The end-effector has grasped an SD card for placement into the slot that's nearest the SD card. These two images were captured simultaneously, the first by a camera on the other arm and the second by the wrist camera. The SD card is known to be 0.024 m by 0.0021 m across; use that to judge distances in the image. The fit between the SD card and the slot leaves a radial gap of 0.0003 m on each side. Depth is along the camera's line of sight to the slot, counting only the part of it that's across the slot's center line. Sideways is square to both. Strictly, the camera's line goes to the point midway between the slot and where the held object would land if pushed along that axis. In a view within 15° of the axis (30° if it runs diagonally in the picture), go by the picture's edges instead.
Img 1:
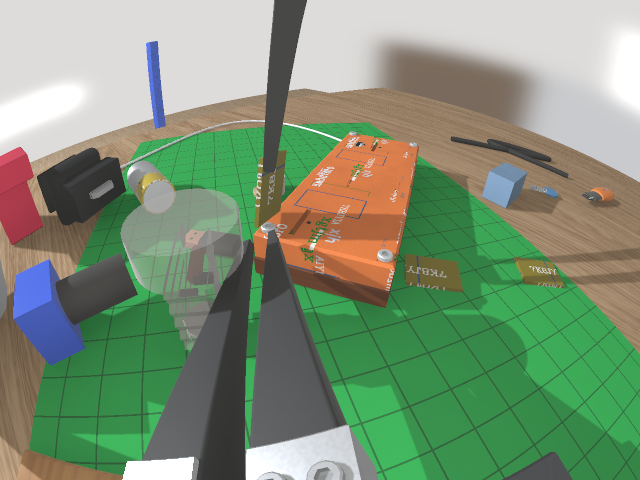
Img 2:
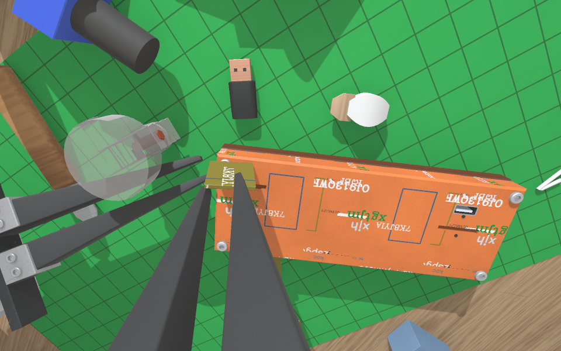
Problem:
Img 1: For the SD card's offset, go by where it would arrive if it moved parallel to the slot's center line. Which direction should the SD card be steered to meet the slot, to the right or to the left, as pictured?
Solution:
It should be steered to the right.

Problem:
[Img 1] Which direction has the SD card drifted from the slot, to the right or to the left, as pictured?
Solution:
It has drifted to the left.

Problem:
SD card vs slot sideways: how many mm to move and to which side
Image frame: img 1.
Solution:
16.0 mm, right

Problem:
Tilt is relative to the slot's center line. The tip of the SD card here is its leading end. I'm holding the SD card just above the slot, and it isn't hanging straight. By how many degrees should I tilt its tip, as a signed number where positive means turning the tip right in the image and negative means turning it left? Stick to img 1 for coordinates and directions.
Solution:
6.4°

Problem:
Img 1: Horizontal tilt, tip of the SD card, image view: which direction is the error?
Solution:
Left

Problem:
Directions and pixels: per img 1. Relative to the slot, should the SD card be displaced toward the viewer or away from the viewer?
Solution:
Away from the viewer

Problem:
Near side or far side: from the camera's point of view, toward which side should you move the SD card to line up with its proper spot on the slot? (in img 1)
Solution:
Far side

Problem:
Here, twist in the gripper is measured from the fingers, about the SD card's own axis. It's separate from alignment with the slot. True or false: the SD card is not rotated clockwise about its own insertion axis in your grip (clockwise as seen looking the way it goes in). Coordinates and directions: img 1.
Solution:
False

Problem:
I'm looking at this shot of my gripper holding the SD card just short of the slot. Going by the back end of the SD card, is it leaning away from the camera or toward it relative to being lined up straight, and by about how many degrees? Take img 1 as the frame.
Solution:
Away from the camera, 8.1°
